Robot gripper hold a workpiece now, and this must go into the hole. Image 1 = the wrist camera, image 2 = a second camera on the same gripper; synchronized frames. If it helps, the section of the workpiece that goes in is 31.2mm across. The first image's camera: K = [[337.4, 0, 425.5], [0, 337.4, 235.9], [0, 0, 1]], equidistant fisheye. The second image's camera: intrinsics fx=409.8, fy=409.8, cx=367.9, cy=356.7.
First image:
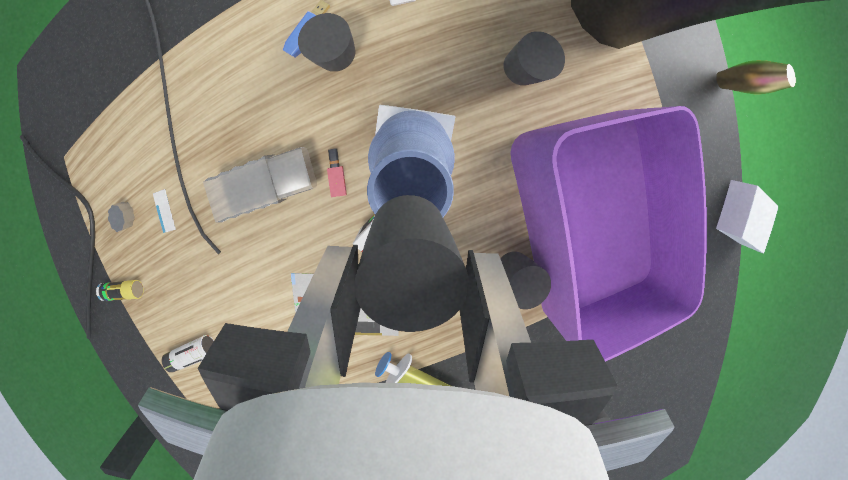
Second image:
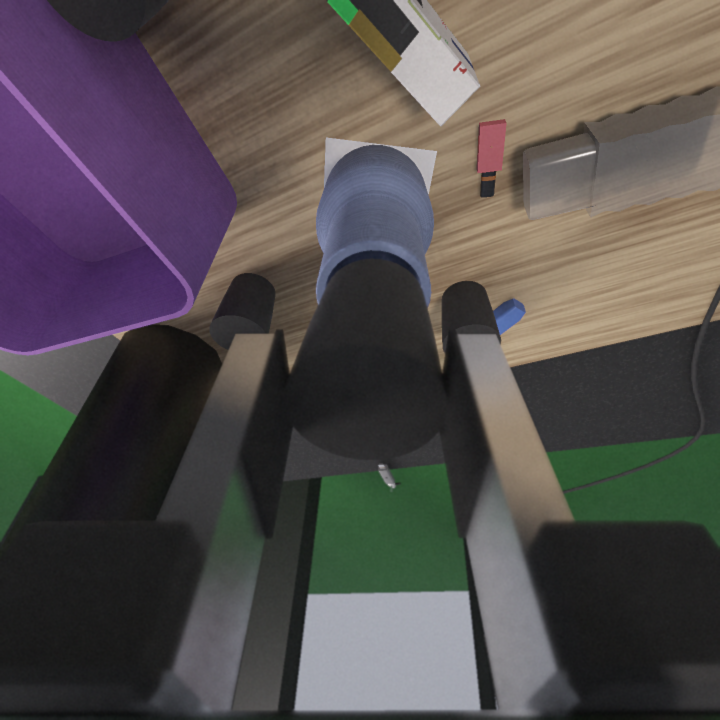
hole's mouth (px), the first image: x=410, y=192
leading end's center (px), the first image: x=408, y=229
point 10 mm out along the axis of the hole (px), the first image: x=409, y=201
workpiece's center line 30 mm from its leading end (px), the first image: x=410, y=271
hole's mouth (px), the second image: x=373, y=296
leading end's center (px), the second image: x=374, y=305
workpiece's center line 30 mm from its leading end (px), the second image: x=367, y=378
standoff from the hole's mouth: 19.1 mm
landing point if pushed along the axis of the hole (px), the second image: x=374, y=273
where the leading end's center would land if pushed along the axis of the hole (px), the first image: x=408, y=210

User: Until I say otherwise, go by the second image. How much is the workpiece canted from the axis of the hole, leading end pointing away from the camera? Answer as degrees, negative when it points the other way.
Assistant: 0

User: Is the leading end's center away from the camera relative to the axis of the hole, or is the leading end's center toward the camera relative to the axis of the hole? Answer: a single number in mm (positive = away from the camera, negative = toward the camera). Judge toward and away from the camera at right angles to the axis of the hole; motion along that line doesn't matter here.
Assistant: -8.1

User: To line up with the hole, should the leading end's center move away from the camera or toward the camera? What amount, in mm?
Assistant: away, 8.1 mm

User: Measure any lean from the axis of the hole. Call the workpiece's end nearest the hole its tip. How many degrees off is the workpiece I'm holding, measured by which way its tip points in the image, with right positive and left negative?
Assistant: 2°

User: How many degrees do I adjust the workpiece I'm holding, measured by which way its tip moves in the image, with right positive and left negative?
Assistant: -2°
